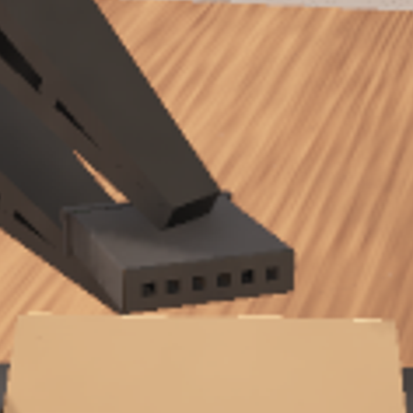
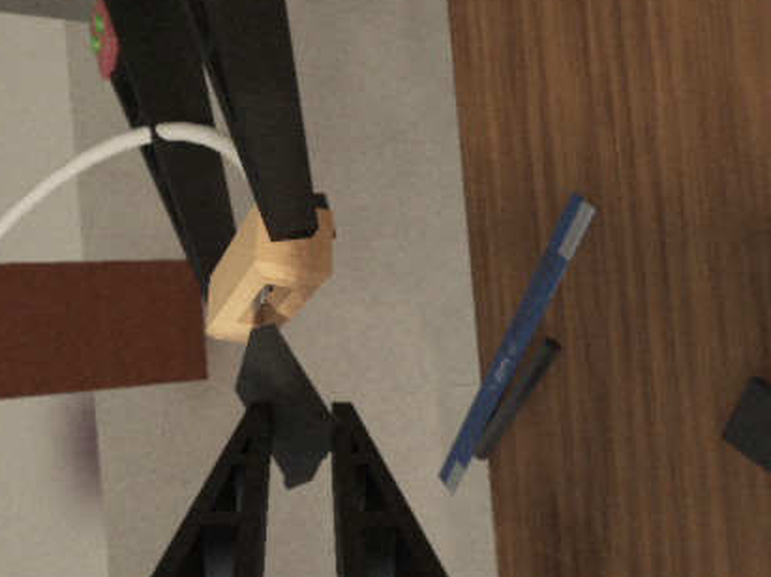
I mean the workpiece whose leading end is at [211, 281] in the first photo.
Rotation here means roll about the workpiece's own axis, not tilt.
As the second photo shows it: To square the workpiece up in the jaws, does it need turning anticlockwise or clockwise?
Anticlockwise
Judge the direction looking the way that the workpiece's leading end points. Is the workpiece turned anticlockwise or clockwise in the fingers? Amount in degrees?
Clockwise, 14°
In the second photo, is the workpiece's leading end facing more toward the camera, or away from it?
Away
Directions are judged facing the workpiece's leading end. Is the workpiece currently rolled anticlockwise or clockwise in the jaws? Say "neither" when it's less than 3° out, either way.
Anticlockwise
